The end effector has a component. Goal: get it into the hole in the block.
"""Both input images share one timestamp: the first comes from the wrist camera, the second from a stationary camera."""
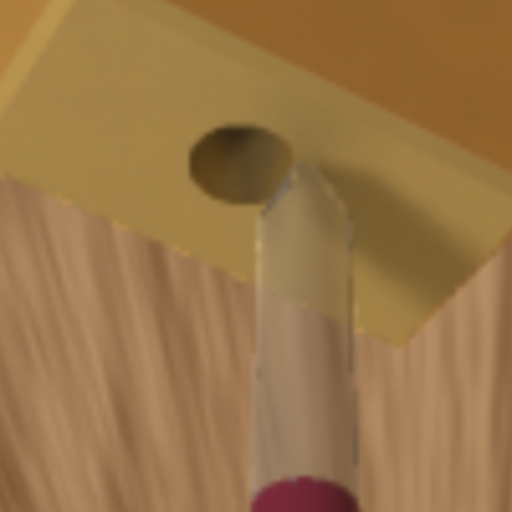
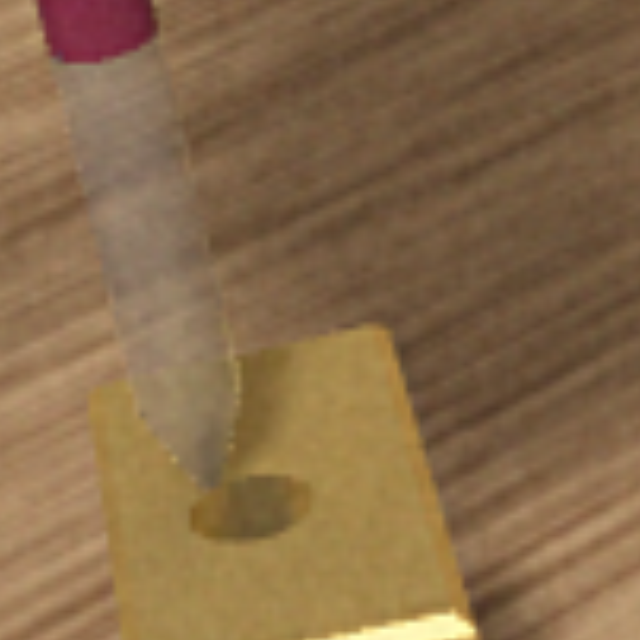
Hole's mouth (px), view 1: (242, 166)
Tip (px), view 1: (305, 169)
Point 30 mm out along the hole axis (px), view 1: (227, 428)
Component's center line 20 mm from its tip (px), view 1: (305, 337)
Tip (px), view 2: (209, 483)
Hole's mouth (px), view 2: (251, 508)
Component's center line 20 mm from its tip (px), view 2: (154, 251)
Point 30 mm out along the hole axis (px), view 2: (172, 154)
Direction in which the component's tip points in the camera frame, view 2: [0.22, 0.90, 0.37]
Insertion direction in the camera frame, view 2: [0.20, 0.90, 0.39]
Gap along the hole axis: 0.2 mm
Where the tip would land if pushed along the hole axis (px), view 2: (210, 485)
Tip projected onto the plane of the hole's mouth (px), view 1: (305, 168)
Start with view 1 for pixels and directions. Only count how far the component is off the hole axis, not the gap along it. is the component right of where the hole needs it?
yes
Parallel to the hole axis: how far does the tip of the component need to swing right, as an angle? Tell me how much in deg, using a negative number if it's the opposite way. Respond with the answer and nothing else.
1
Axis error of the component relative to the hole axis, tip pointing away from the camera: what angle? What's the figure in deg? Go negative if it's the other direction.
0
